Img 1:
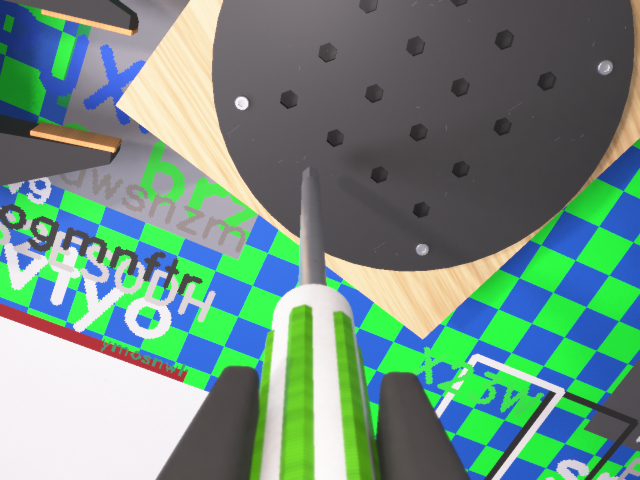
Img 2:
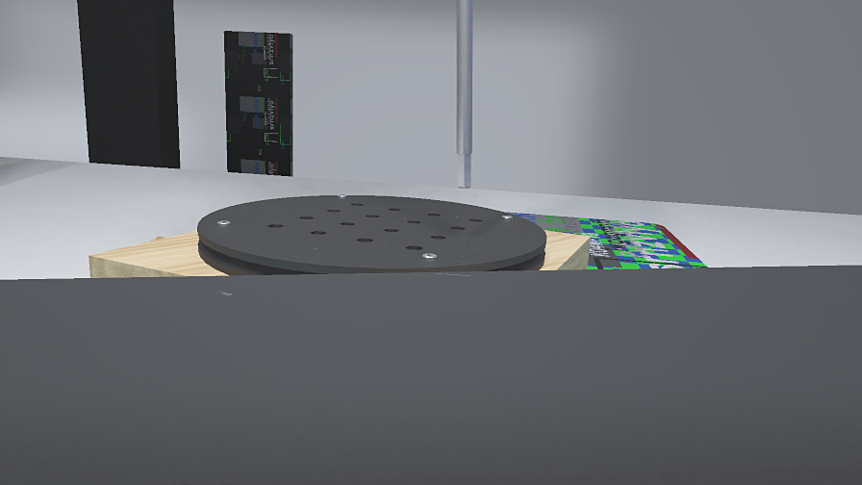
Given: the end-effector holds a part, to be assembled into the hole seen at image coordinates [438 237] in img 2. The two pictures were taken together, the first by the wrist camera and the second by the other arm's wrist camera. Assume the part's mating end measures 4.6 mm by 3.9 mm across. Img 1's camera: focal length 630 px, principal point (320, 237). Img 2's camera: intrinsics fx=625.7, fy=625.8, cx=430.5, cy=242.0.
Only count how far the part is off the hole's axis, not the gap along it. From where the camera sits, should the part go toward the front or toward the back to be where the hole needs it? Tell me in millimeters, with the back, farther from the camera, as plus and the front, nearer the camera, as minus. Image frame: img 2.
+4.6 mm

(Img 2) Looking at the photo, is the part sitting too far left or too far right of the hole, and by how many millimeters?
Too far right, 7.1 mm

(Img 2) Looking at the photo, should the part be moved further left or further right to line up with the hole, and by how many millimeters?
Further left, 7.1 mm

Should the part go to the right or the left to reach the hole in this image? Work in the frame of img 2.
The left

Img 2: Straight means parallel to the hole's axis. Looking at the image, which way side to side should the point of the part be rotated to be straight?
Left

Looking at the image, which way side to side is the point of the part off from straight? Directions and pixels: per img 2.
Right

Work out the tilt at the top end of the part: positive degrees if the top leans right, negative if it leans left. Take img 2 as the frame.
-3°
